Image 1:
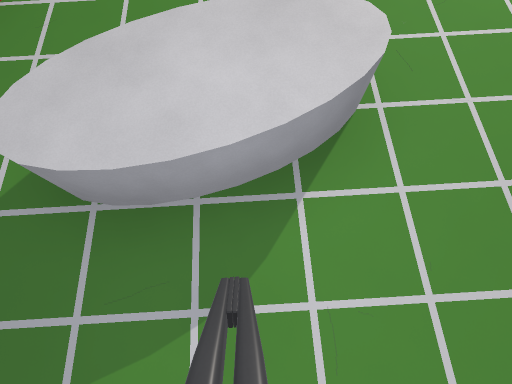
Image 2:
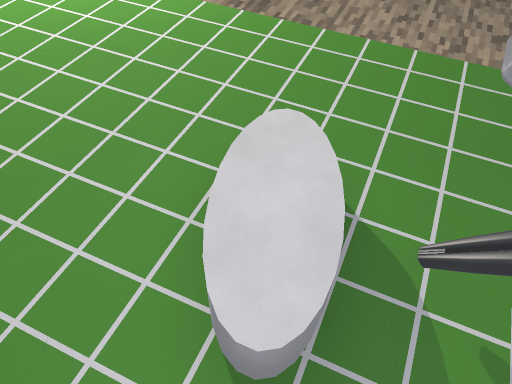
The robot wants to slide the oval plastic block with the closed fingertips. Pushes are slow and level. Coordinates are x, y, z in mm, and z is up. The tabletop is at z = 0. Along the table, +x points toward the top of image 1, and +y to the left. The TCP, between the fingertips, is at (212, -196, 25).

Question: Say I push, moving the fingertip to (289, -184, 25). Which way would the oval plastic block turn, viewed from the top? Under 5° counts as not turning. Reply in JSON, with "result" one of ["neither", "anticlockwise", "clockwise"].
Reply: {"result": "neither"}

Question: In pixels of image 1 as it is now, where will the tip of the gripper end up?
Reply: (215, 121)

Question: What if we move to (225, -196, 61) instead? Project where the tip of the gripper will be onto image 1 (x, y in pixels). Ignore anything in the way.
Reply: (226, 233)
